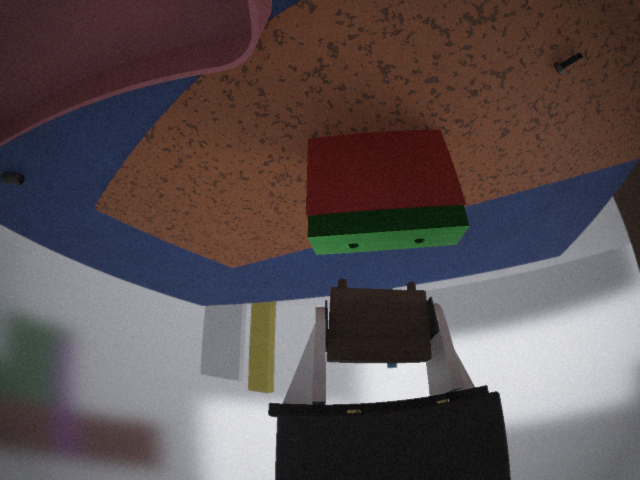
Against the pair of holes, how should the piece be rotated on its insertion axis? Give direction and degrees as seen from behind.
Anticlockwise 9°
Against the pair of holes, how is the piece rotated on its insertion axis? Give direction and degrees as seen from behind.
Clockwise 9°
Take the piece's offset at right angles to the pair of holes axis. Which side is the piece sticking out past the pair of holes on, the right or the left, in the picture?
left
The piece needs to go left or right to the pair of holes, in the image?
Right
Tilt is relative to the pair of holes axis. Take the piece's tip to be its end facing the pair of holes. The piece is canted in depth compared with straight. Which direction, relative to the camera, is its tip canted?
Away from the camera
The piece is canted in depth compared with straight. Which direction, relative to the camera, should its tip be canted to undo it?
Toward the camera
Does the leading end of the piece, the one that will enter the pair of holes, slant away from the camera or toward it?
away
